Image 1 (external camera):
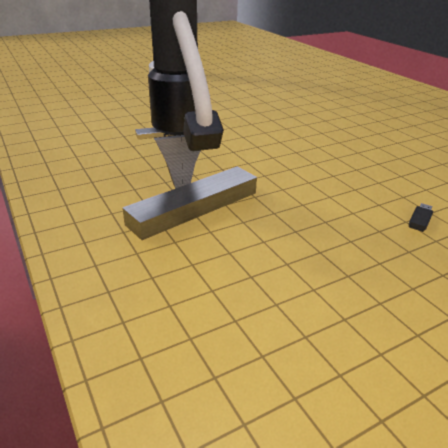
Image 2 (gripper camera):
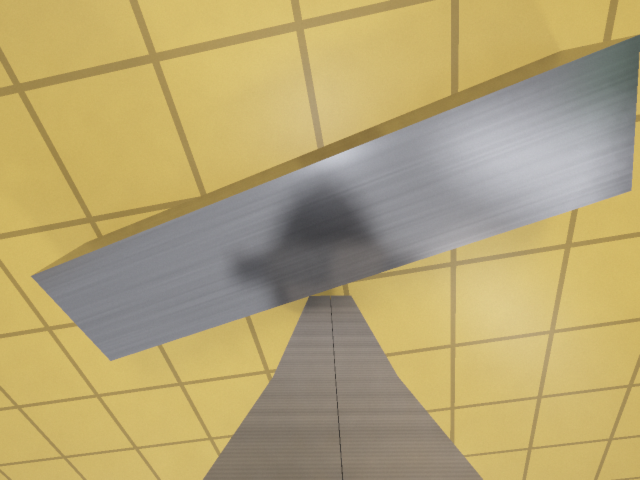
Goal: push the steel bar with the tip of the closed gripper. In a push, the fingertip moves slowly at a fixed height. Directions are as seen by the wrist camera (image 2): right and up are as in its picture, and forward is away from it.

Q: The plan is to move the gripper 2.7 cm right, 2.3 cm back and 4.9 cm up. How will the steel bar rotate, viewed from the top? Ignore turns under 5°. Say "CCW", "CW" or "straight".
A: CCW
